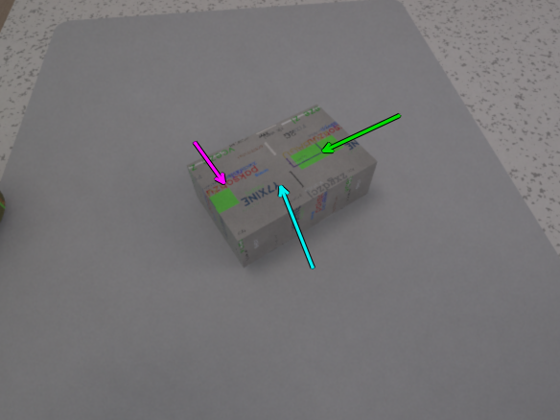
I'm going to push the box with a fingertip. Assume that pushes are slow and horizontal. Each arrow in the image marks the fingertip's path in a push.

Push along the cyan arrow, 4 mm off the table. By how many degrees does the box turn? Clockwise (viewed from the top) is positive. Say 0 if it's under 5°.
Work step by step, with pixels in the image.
The push goes from (312, 267) to (281, 187).
In the image, it goes mostly up.
The center of mass is at (283, 180). Projected to the push's height, it's at (283, 191).
The push's line passes through the center of mass.
Pushing up, through the center of mass, slides it with almost no turn.
Answer: 0
